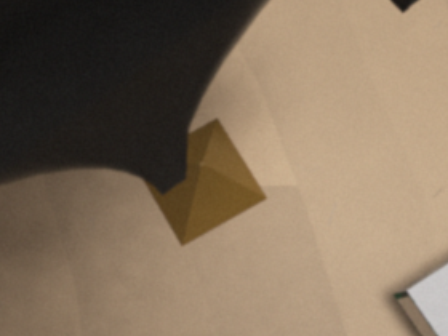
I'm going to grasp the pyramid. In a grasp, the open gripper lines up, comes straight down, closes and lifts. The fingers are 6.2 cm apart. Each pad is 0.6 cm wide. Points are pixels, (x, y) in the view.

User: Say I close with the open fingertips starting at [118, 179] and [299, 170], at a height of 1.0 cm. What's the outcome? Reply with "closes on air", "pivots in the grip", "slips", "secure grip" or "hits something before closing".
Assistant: slips
